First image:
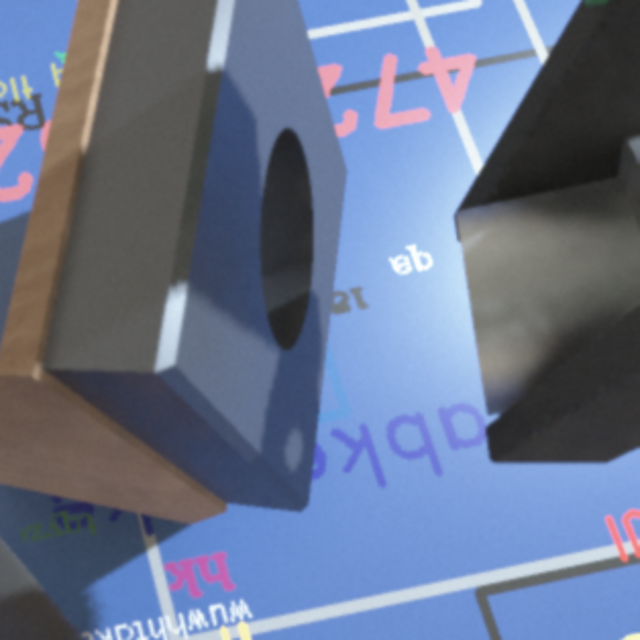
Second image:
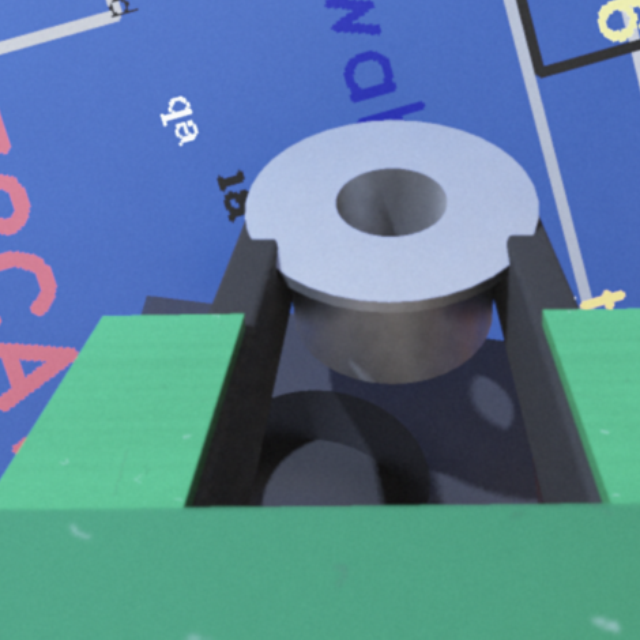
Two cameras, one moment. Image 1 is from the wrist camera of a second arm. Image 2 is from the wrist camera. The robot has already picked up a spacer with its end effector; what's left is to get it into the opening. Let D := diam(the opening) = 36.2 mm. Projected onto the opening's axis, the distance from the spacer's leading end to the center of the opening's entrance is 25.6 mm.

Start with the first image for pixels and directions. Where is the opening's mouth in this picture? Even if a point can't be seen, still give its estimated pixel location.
(290, 241)
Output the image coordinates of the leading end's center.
(471, 313)
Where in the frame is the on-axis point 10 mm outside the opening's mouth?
(356, 237)
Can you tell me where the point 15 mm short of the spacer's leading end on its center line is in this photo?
(590, 295)
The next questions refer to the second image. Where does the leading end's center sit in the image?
(393, 309)
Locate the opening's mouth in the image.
(324, 470)
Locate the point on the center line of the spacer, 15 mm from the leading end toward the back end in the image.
(392, 239)
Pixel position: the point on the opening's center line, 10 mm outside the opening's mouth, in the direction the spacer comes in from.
(331, 430)
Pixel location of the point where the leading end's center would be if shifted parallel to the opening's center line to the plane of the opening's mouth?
(370, 414)
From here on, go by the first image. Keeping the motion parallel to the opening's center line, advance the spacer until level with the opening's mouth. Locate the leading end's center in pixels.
(301, 315)
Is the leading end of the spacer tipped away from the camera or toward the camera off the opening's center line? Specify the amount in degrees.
3° toward
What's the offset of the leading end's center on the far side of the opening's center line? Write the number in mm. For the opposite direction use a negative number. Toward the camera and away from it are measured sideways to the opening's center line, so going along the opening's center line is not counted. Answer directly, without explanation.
9.1
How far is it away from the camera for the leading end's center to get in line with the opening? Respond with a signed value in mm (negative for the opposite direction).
-9.1
